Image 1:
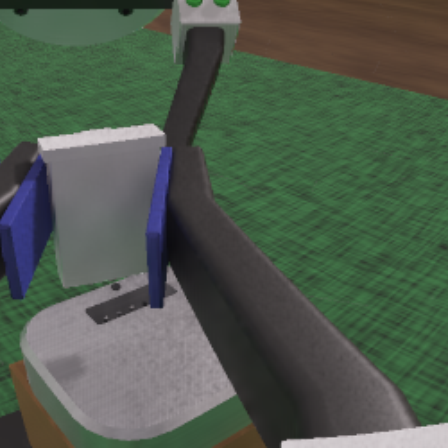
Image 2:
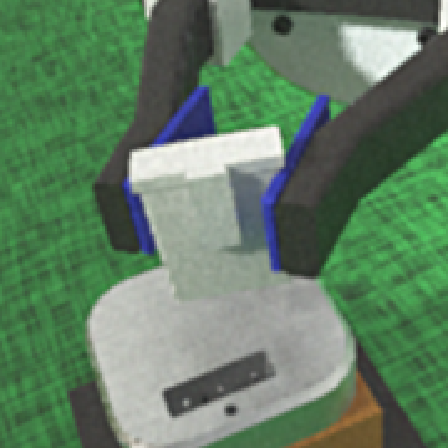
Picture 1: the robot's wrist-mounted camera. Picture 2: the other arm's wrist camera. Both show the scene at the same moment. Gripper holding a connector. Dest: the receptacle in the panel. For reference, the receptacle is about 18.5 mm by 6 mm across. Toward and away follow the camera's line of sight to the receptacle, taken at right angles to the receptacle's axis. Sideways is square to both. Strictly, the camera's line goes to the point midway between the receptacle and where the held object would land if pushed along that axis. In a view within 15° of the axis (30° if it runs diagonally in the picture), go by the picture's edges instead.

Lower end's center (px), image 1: (111, 272)
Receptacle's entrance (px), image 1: (131, 301)
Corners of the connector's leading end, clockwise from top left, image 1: (57, 273), (155, 255), (166, 269), (64, 289)
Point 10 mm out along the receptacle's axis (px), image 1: (128, 260)
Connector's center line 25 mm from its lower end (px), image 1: (101, 137)
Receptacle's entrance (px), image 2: (218, 383)
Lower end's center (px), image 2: (233, 280)
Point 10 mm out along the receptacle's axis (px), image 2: (206, 344)
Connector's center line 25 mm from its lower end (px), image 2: (204, 153)
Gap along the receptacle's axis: 13.9 mm
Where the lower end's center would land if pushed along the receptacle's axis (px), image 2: (245, 337)
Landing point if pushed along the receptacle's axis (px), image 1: (117, 332)
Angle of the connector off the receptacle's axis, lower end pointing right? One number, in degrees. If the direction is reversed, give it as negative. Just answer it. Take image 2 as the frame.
1
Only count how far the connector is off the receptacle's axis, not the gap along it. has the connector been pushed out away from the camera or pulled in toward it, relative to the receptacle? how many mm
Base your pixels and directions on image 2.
pushed out away from the camera, 7.8 mm
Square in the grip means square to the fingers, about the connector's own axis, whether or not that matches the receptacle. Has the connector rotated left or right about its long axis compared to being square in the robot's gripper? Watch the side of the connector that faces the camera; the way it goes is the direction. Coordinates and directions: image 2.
Right
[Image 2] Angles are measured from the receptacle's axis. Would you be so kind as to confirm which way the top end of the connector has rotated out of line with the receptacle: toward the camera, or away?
Toward
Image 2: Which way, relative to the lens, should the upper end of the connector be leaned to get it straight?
Away from the lens
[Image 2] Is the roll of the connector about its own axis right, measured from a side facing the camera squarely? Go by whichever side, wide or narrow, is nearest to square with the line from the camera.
No
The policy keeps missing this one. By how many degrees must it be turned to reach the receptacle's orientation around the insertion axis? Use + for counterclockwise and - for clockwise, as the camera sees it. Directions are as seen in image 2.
15°
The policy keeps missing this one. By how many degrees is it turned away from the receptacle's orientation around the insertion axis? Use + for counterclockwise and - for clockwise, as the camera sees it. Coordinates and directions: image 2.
-15°
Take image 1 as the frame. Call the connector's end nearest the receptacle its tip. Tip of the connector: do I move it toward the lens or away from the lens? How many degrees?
Away from the lens, 3°
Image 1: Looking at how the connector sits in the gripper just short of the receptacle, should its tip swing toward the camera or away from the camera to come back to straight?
Its tip should swing 3° away from the camera.
